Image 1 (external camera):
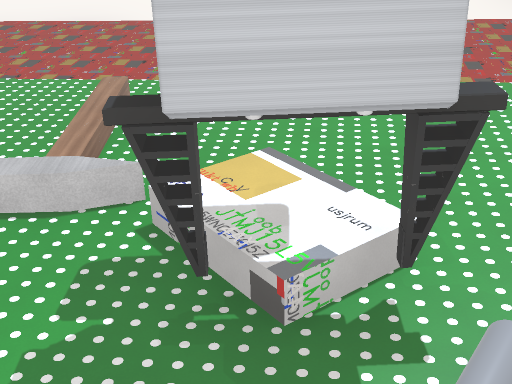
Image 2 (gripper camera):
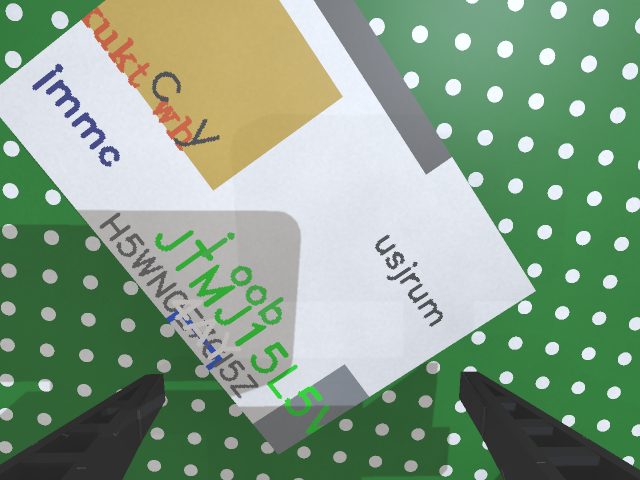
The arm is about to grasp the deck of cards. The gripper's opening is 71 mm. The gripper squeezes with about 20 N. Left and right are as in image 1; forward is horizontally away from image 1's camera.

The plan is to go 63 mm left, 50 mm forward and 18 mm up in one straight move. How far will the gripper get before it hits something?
About 12 mm
